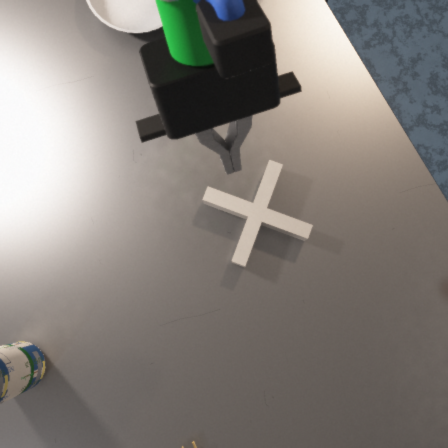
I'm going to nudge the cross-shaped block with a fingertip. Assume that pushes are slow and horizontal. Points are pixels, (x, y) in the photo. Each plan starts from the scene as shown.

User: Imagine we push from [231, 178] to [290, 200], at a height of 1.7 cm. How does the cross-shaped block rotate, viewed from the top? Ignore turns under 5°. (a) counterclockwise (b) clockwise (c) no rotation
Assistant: b

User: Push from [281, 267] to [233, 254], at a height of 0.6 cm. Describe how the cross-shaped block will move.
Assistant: It slides, and turns clockwise by about 30° (seen from above).

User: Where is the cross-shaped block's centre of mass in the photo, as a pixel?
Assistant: [256, 214]

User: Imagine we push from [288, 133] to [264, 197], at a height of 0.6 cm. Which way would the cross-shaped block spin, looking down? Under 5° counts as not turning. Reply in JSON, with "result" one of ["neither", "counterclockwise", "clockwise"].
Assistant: {"result": "neither"}

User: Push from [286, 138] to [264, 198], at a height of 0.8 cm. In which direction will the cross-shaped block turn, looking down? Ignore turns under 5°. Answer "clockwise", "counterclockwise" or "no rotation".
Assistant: no rotation

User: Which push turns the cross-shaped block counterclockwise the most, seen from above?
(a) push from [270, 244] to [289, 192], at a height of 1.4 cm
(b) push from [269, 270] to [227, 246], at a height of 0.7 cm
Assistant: (a)
